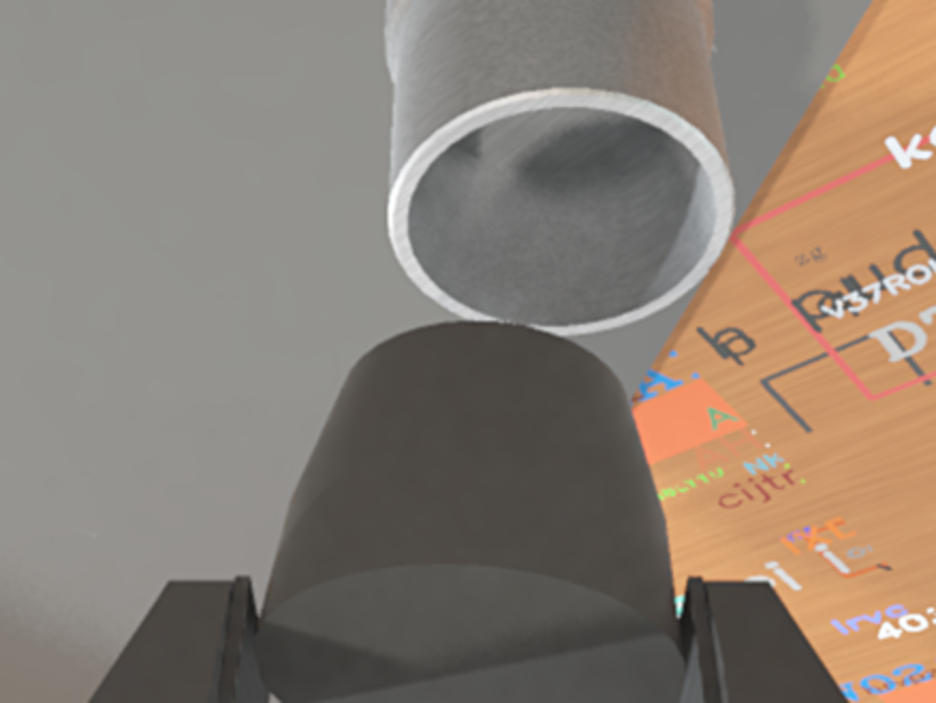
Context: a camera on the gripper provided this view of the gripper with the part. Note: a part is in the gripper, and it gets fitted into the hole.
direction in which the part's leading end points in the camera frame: [0.06, -0.77, 0.64]
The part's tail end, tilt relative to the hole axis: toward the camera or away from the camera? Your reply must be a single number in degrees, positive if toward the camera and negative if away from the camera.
0
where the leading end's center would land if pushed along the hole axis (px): [481, 204]
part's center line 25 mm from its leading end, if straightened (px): [488, 656]
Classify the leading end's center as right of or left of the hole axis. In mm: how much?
left, 8.5 mm
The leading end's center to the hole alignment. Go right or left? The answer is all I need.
right
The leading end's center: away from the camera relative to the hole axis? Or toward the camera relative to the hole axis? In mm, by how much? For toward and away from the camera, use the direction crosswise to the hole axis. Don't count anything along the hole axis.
toward, 3.8 mm
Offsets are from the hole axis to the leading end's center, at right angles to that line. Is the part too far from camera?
No
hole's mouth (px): [561, 226]
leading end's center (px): [484, 414]
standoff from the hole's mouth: 28.3 mm
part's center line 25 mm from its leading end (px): [469, 656]
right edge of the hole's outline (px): [716, 219]
